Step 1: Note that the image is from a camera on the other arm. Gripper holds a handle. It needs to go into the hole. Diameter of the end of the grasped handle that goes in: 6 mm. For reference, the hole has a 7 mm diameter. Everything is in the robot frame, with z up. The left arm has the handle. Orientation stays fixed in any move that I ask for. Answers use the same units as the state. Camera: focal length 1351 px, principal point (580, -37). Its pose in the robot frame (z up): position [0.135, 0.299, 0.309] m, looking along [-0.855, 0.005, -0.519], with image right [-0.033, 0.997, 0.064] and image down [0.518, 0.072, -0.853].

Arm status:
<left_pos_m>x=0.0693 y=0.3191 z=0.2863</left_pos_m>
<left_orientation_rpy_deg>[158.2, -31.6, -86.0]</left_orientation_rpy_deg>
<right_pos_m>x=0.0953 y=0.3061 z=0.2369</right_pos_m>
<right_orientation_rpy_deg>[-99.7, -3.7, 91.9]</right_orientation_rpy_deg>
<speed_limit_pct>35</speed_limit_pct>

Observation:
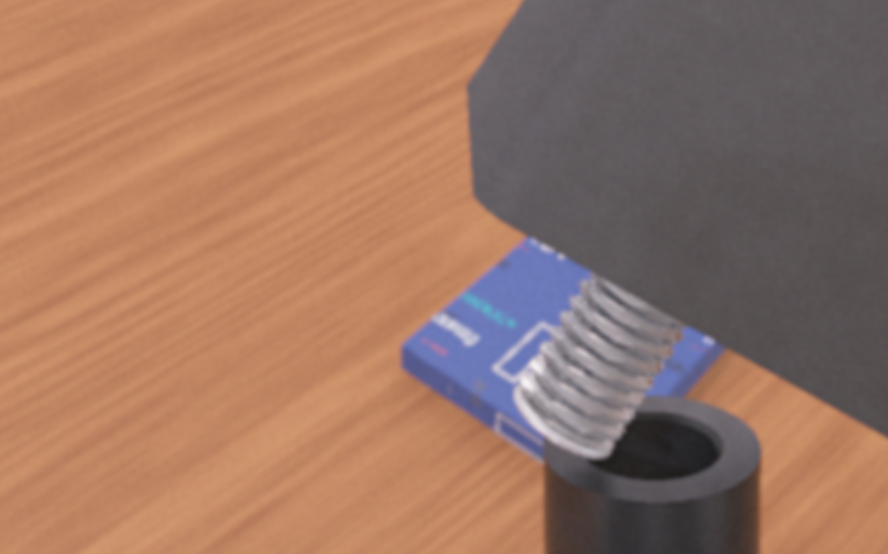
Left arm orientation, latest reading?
[158.2, -31.6, -86.0]
